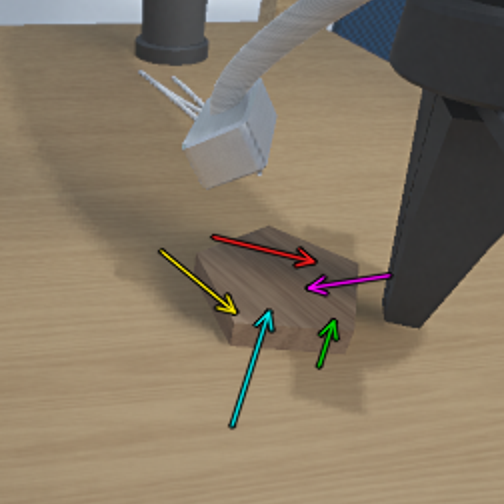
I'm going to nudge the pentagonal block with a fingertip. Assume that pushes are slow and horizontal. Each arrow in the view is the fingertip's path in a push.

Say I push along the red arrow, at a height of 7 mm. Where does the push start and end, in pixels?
From (213, 237) to (313, 261)

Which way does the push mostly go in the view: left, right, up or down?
right

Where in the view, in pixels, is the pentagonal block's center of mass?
(278, 286)

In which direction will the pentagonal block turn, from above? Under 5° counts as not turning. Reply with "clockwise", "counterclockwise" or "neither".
clockwise
